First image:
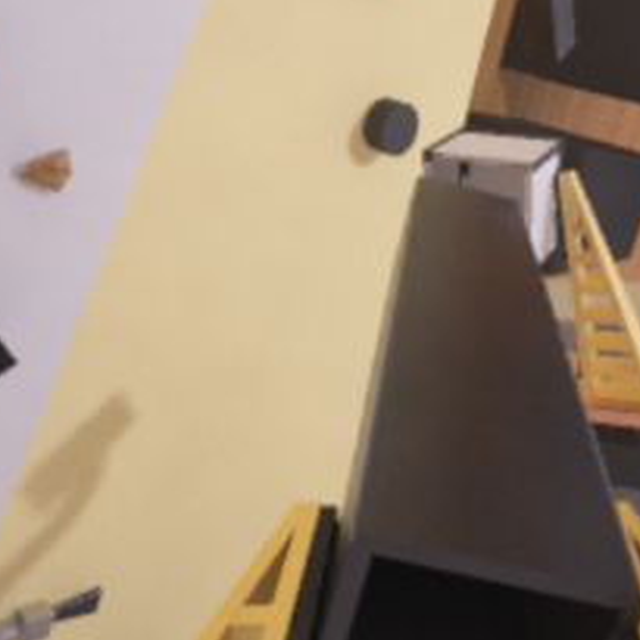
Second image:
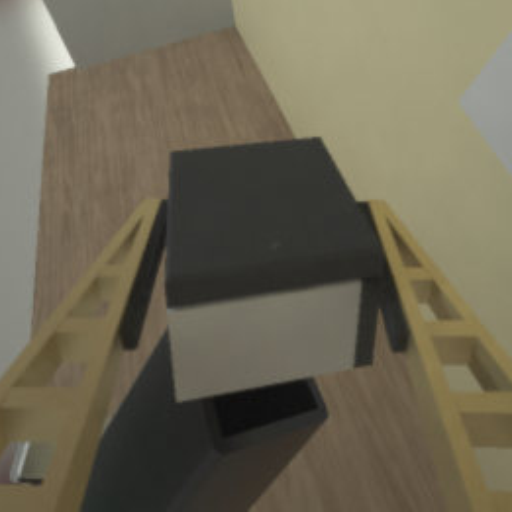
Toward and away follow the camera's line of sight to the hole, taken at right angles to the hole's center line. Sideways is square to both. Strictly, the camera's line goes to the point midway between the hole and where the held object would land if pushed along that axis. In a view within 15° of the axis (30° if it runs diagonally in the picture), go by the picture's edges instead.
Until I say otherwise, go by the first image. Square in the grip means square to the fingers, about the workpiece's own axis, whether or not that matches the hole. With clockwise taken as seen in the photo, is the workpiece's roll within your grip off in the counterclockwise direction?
No

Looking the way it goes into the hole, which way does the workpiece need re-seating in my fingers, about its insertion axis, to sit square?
Counterclockwise

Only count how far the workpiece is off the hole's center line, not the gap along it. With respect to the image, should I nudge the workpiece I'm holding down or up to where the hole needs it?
up

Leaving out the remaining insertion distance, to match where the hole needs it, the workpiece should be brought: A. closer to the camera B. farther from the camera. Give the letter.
B

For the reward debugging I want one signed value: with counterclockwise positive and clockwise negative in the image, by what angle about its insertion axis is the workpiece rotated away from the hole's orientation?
-16°

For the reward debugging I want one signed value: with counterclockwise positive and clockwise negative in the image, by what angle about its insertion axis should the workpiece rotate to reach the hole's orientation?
16°

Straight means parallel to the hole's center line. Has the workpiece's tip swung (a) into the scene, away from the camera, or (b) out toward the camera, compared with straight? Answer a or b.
a

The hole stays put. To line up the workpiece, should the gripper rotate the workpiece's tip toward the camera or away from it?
Rotate the tip 23° toward the camera.

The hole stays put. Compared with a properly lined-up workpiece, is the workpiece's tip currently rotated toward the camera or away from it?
The tip is rotated 23° away from the camera.
